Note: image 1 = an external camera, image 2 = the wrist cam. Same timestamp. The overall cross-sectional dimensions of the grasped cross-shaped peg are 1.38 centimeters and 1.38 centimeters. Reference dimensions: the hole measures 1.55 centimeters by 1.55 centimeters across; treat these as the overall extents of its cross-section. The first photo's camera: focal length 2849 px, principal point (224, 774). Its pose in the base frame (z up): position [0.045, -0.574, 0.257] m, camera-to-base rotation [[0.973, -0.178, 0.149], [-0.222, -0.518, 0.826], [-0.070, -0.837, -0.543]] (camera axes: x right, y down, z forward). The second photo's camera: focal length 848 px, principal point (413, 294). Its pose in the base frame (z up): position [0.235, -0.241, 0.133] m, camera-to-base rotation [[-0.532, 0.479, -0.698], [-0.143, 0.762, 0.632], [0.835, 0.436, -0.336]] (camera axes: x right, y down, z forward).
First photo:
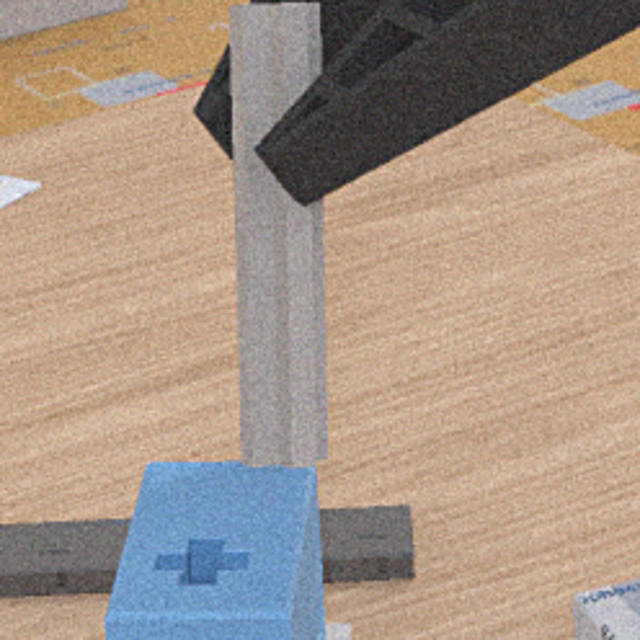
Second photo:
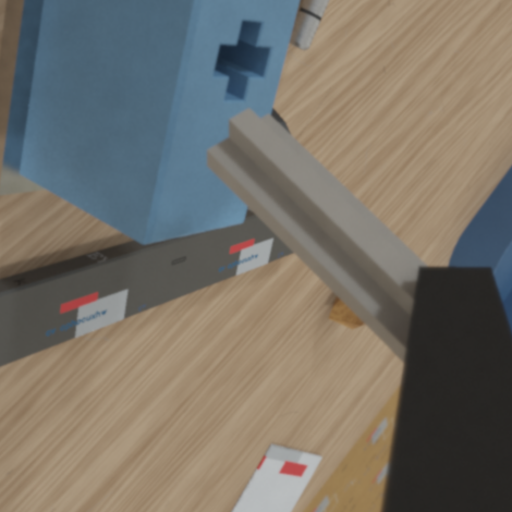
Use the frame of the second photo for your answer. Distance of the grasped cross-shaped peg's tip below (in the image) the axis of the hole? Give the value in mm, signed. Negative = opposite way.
13.2
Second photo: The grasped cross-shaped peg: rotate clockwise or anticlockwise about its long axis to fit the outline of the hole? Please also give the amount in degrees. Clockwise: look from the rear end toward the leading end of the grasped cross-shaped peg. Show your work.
Across its leading end, its midline runs from (206, 157) to (268, 121)
Matched to the hole, that would run from (211, 141) to (262, 137)
So it's rolled about 33° anticlockwise
So: 33° clockwise
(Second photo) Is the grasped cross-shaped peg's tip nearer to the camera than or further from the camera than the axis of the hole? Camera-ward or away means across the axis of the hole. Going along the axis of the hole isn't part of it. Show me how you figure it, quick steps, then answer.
The second photo: leading end at (238, 139), hole at (243, 62)
The first photo: leading end at (284, 461), hole at (201, 560)
Let g be the gap along the axis, d the offset away from the second photo's camera, and s the offset downward in the second photo
s ≈ 13.2 mm
In the second photo it looks 3.9 mm out along the axis: 0.81 g + 0.59 d - 0.03 s = 3.9
In the first photo it looks 14.9 mm across the axis (right is positive): -0.91 d + 0.42 s = 14.9
Solving: g = 12.8 mm, d = -10.3 mm
So: nearer
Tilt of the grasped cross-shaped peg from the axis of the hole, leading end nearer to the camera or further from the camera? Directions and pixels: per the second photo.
nearer
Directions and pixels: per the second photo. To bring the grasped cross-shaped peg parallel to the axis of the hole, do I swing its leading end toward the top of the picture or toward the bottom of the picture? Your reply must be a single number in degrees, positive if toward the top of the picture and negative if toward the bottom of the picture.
-17
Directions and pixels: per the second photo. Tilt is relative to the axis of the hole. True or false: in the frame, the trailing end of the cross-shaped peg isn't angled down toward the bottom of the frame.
False
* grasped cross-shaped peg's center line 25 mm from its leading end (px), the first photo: (281, 308)
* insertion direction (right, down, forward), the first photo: [0.07, 0.84, 0.54]
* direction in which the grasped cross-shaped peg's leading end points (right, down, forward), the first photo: [0.03, 0.96, 0.27]
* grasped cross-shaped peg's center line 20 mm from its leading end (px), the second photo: (314, 213)
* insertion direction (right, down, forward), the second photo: [-0.83, -0.44, 0.34]
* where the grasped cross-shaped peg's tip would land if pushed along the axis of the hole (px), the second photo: (184, 112)
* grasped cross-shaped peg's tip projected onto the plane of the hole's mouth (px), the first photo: (289, 530)
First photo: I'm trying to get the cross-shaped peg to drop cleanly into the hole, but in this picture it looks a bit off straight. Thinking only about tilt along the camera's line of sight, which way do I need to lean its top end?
Toward the camera
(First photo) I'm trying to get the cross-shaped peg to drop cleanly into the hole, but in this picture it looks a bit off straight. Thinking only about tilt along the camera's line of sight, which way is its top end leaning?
Away from the camera
